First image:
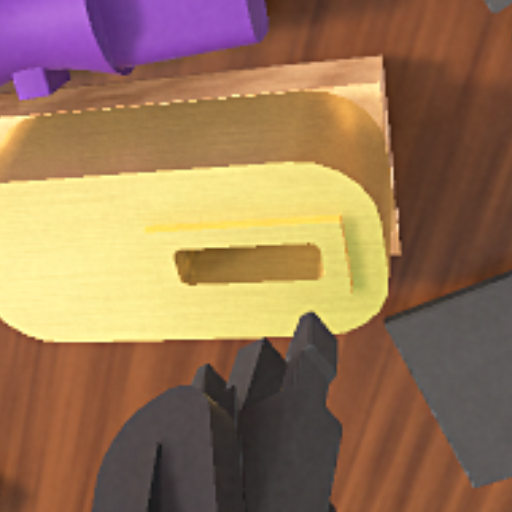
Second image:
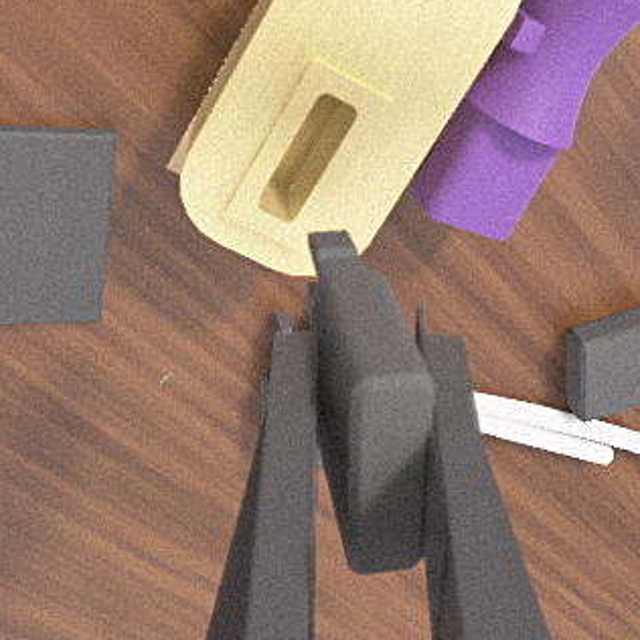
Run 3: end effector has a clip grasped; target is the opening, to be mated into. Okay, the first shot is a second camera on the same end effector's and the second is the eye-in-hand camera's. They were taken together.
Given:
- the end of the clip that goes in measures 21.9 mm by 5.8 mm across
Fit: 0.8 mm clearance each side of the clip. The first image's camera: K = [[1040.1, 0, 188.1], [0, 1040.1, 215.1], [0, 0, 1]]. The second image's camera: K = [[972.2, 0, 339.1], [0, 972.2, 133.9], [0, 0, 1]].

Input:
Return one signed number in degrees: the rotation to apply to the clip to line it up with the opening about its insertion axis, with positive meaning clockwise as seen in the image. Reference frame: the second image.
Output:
29
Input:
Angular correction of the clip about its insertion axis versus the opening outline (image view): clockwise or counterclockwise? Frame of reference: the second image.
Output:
clockwise
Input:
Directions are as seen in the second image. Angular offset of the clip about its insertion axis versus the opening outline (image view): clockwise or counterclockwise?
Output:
counterclockwise
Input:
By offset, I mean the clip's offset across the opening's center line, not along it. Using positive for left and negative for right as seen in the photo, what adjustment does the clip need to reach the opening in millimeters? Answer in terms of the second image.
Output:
+1 mm
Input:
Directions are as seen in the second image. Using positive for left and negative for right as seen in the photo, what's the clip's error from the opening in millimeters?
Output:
-1 mm
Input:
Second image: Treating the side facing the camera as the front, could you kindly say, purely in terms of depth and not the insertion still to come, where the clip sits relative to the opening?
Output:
Behind it
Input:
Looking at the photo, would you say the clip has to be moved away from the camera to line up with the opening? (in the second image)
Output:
No
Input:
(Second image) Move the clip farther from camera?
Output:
No
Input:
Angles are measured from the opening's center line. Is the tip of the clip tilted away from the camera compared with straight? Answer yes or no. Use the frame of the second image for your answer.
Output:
no
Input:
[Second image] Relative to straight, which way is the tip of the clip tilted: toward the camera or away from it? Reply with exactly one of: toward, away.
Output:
toward
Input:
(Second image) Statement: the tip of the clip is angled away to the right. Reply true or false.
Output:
false
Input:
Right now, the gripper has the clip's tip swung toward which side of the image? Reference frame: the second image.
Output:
Left
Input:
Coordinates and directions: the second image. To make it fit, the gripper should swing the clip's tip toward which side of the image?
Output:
Right
